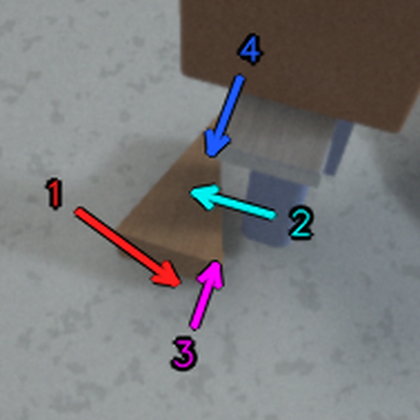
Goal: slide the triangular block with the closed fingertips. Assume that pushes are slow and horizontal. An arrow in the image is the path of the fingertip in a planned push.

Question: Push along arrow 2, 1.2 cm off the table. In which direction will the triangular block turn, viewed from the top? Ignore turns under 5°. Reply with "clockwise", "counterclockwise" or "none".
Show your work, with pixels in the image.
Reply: The push goes from [272, 215] to [195, 192].
In the image, it goes mostly left.
The center of mass is at [186, 213].
The push's line passes above the center of mass.
Pushing left, above the center of mass, turns it counterclockwise.
Answer: counterclockwise
